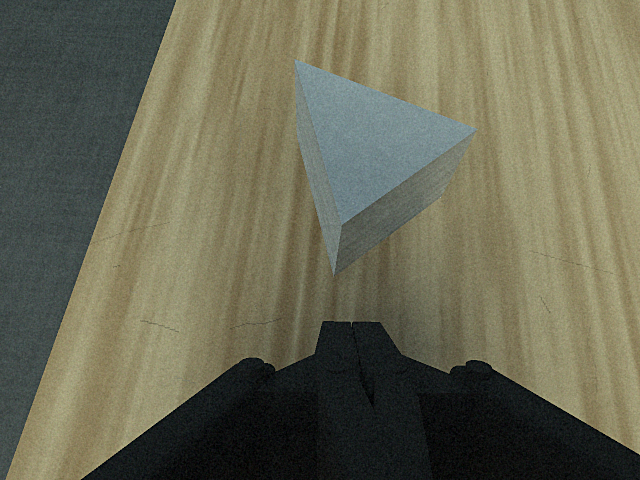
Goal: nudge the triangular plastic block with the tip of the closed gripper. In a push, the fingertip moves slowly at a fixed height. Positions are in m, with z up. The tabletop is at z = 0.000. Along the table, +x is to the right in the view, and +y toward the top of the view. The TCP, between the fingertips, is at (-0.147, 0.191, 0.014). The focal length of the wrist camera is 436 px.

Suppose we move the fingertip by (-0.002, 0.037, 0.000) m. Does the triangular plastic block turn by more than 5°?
Yes

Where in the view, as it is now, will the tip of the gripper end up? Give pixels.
(337, 226)

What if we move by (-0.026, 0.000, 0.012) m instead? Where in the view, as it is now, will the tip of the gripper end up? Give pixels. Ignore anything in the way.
(234, 352)
